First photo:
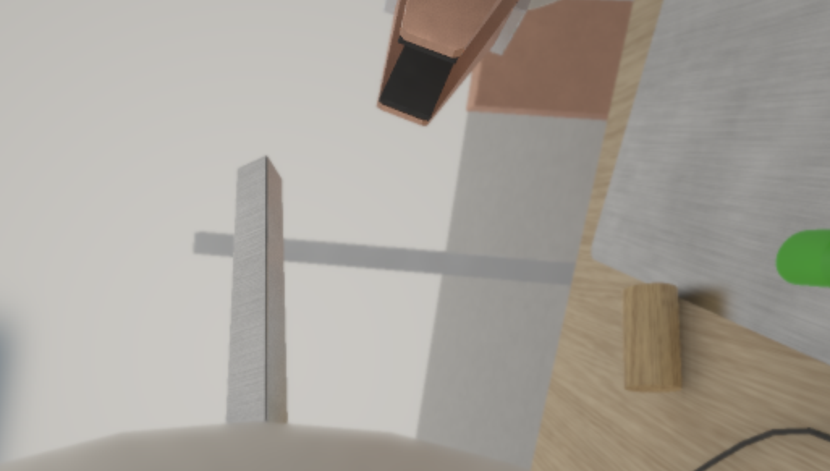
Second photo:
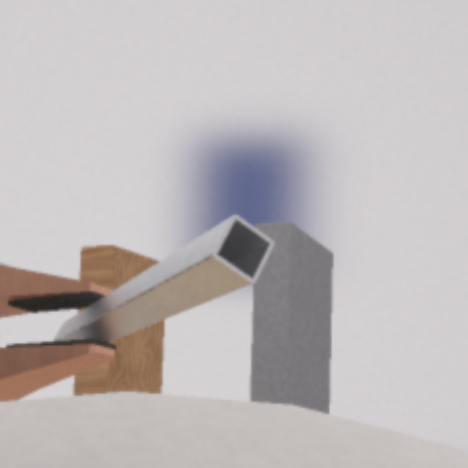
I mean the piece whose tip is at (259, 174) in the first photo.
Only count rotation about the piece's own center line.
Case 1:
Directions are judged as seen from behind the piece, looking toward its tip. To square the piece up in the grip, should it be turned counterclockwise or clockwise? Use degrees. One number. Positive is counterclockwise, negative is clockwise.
-29
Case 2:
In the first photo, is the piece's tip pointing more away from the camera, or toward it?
Away
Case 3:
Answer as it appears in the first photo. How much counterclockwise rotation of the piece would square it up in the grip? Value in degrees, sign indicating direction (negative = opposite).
-29
